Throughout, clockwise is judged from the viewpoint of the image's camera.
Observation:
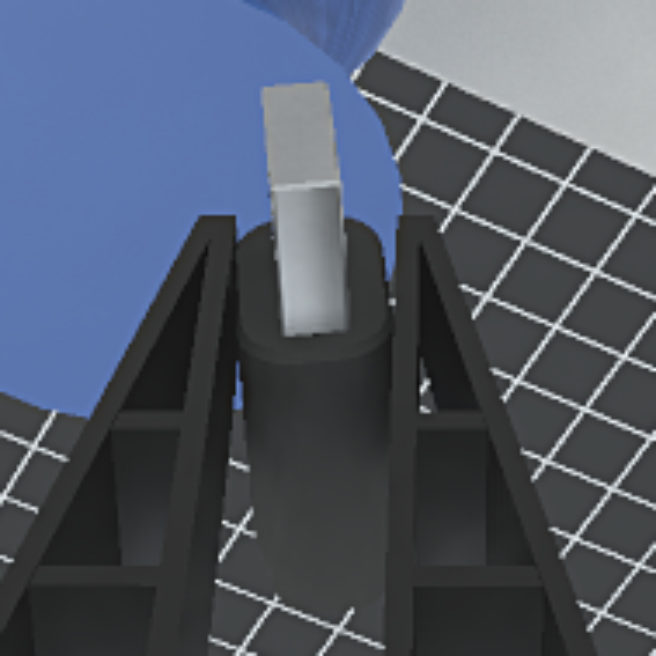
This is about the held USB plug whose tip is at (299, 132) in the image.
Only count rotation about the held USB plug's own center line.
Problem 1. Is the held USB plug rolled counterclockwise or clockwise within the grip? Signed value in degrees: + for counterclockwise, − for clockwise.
7
